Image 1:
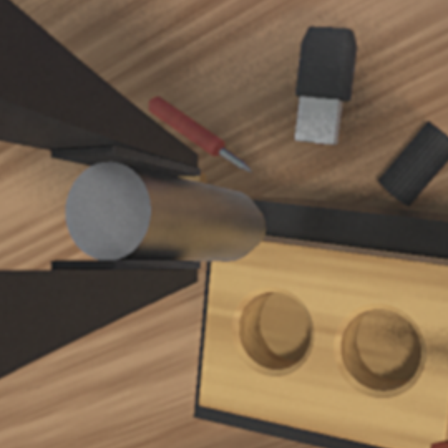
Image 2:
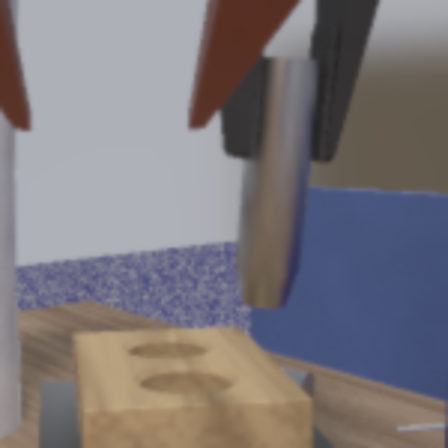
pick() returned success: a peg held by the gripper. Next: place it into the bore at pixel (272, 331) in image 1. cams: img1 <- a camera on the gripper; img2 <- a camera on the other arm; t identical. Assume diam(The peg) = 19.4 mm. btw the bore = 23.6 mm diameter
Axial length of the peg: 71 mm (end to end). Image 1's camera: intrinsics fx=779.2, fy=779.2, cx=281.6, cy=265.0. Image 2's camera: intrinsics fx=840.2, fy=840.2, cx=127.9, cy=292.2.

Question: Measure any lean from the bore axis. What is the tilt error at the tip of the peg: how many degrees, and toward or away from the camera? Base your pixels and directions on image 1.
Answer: 4° away from the camera

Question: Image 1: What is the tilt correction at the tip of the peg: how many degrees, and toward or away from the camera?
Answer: 4° toward the camera

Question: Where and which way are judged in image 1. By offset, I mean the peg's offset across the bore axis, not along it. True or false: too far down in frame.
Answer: False

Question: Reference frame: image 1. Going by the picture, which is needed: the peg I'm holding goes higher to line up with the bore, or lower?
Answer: lower

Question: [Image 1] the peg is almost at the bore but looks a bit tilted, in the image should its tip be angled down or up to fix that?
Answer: its tip should be angled up.

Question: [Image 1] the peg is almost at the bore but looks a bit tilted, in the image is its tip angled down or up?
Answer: its tip is angled down.

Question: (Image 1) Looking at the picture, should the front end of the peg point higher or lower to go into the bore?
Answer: higher
